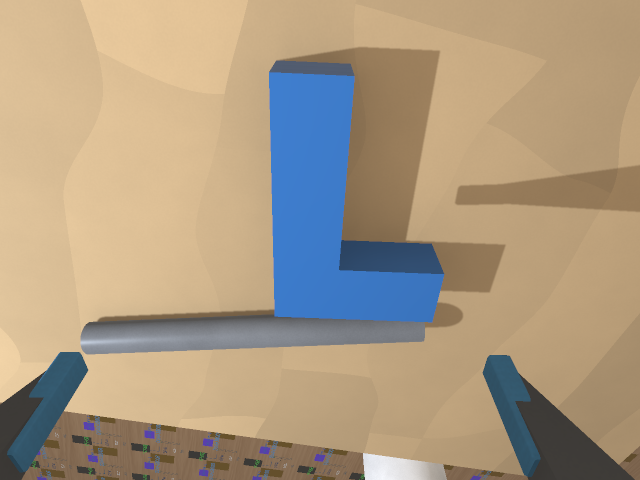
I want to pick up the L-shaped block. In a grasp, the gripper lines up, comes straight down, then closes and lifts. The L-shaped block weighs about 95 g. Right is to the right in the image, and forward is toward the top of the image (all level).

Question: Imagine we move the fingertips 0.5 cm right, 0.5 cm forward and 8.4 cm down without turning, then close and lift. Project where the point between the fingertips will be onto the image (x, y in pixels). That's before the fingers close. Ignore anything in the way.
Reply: (311, 202)

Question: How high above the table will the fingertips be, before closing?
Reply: 0.8 cm

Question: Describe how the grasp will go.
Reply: It's held firmly, and lifts cleanly.

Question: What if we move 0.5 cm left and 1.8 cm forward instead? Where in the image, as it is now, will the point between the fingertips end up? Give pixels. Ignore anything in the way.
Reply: (261, 309)

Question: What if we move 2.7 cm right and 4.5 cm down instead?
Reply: (370, 264)

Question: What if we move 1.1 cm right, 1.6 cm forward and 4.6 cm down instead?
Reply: (326, 222)

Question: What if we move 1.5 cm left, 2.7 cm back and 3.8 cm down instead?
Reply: (255, 333)
